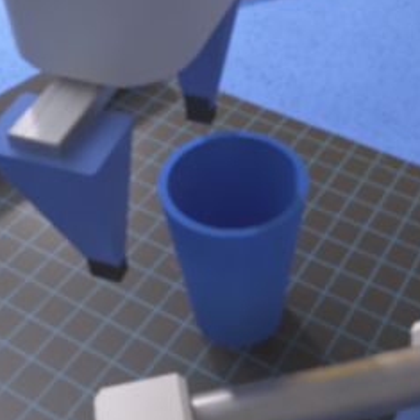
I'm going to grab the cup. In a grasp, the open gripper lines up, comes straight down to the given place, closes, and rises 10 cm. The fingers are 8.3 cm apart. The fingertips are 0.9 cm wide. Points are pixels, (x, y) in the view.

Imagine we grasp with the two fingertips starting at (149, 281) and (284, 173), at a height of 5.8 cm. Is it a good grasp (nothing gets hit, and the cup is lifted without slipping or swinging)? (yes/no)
yes
